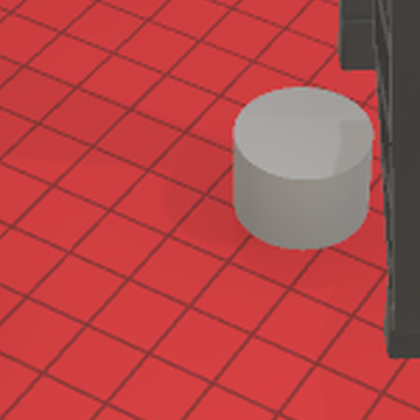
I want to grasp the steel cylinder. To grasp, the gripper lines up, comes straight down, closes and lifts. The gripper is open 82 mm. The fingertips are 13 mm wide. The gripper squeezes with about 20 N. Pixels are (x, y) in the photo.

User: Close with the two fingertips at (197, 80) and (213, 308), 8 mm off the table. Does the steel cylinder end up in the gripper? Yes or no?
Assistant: No
